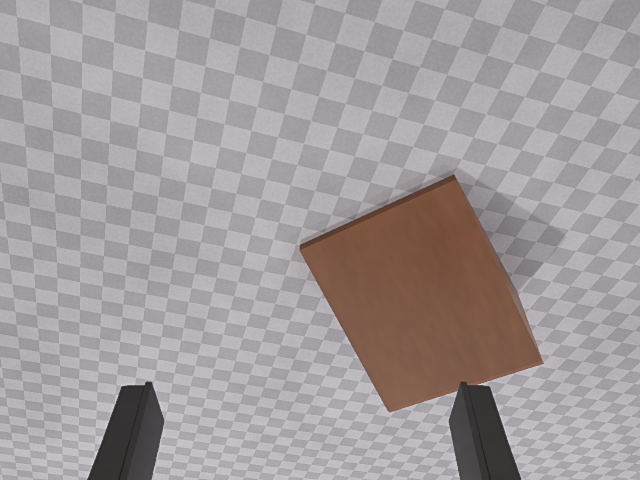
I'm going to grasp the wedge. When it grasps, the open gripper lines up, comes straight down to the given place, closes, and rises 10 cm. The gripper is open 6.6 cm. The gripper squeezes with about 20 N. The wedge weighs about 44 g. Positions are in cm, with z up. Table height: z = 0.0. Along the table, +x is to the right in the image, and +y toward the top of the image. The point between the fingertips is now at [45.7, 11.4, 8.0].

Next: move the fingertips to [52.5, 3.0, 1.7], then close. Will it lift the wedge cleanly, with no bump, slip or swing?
No.
